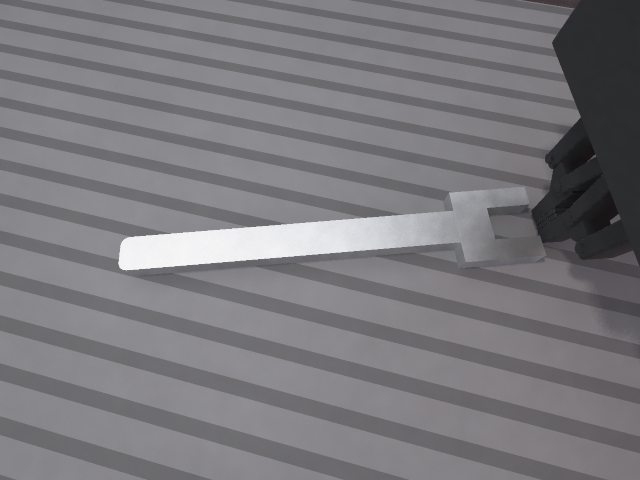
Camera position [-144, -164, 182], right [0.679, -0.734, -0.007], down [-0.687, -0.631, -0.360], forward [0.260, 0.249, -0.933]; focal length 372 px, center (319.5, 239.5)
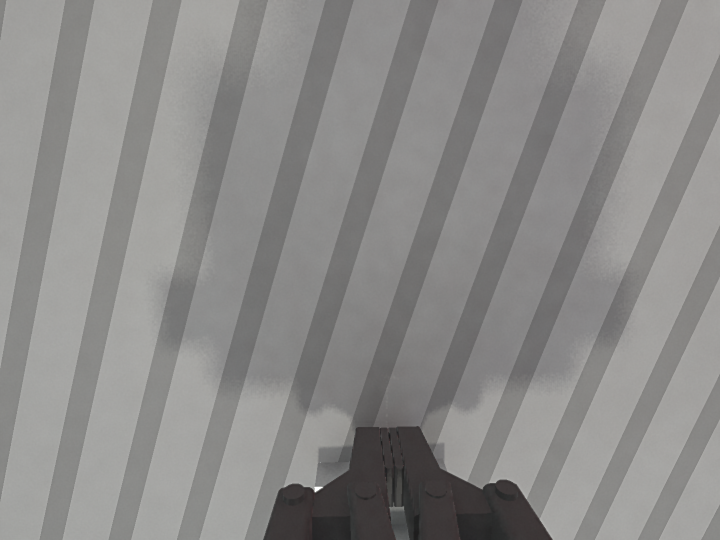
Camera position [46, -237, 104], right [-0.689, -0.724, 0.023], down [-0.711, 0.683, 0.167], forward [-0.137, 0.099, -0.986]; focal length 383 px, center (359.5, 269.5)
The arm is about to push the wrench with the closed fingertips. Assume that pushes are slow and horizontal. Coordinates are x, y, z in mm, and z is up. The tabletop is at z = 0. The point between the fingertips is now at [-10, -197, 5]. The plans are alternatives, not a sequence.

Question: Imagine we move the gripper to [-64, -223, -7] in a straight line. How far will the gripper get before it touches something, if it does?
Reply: About 7 mm

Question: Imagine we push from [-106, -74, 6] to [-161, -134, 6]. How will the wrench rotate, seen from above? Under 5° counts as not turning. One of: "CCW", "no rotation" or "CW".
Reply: CCW

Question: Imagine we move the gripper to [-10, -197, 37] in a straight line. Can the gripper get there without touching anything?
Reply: Yes

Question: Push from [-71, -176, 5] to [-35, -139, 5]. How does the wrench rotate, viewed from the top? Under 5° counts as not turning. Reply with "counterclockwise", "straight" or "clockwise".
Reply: counterclockwise

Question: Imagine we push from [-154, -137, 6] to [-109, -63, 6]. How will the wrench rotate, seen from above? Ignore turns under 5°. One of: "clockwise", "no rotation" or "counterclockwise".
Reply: clockwise

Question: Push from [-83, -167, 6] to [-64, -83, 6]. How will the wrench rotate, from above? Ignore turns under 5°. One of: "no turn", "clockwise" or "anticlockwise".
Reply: anticlockwise

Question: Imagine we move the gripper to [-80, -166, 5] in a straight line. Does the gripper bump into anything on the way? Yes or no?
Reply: Yes

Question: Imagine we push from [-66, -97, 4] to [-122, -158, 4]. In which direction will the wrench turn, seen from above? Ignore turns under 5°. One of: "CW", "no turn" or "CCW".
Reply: CCW

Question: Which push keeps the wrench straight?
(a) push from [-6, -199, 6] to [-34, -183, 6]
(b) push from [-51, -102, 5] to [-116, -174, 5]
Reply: (a)
